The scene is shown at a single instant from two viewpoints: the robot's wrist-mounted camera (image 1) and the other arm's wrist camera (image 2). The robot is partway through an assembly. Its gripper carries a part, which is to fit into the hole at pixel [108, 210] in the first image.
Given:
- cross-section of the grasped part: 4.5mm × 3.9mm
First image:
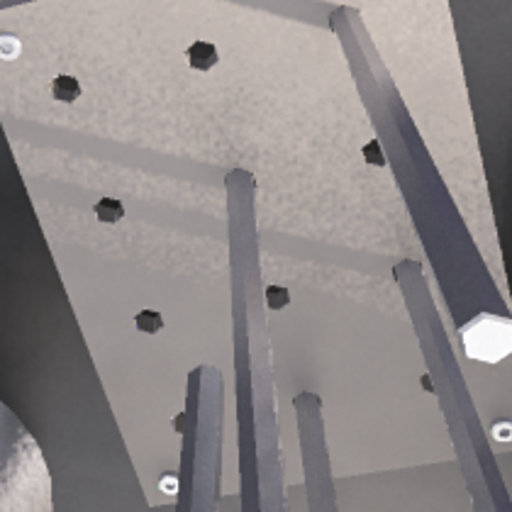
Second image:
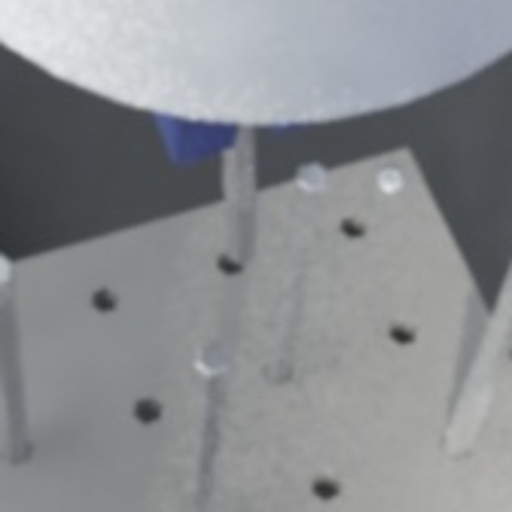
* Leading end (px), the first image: (206, 376)
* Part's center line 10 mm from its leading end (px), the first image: (201, 460)
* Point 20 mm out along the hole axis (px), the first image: (90, 307)
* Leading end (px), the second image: (242, 253)
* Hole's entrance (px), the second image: (230, 262)
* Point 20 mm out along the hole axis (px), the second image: (238, 196)
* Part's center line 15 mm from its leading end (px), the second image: (240, 193)
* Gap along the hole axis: 28.6 mm
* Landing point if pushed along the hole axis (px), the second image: (230, 344)
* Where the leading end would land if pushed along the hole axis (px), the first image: (205, 220)
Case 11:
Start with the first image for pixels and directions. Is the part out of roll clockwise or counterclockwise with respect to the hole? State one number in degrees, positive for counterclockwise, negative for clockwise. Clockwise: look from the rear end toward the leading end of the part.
0
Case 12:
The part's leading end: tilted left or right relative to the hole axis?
Right
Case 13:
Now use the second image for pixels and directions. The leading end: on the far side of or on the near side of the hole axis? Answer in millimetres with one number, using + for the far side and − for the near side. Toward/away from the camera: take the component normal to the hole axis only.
-15.0
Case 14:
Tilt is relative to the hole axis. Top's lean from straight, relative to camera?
3° away from the camera.
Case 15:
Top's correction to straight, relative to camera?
3° toward the camera.
